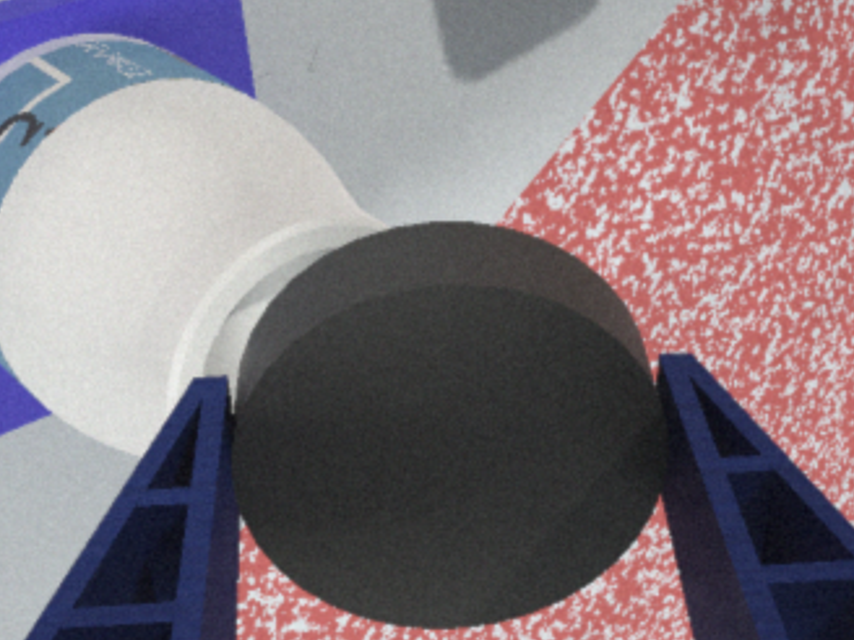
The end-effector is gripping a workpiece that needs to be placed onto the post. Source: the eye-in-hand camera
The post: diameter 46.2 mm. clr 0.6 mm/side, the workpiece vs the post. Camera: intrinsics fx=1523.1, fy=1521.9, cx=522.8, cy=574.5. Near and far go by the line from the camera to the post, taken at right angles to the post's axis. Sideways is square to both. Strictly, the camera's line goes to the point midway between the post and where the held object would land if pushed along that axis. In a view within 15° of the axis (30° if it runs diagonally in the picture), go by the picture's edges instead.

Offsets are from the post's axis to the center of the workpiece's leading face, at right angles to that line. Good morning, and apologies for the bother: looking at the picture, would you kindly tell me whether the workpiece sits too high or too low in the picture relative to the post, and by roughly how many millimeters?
Too high, by 6.8 mm
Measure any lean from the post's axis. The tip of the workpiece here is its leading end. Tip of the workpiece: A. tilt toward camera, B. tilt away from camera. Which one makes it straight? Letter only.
A
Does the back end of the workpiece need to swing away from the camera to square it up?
Yes
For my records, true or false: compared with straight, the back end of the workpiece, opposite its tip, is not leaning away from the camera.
True
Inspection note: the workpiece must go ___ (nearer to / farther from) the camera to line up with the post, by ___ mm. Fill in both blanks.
Farther from, 8.4 mm
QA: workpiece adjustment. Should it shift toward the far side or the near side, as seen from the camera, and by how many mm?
Far side, 8.4 mm
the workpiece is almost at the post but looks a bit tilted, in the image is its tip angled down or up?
its tip is angled up.
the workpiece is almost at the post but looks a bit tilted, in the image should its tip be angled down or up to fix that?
its tip should be angled down.
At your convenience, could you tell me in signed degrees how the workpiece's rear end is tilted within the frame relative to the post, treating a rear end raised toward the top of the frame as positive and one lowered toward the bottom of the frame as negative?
-27°
